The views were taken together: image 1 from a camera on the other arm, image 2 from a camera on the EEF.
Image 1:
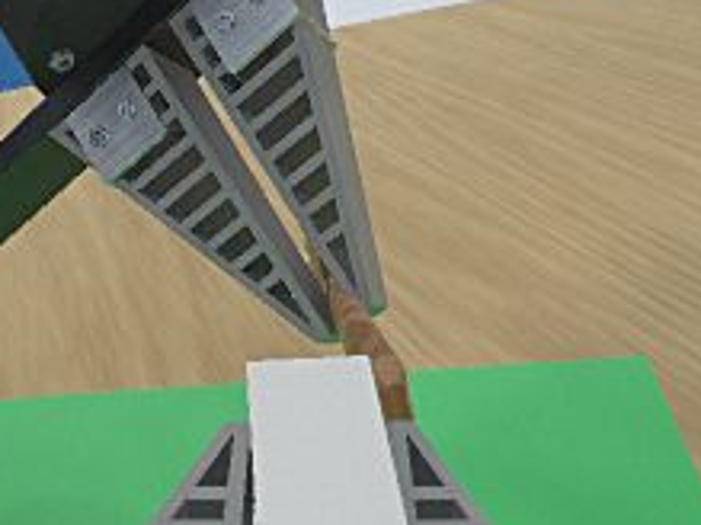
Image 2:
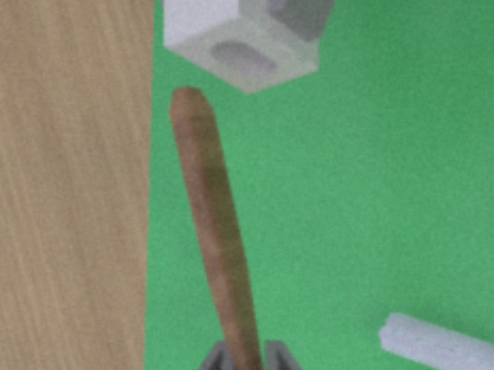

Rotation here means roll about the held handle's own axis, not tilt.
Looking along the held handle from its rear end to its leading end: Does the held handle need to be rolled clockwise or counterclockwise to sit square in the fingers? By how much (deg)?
Clockwise, 26 deg
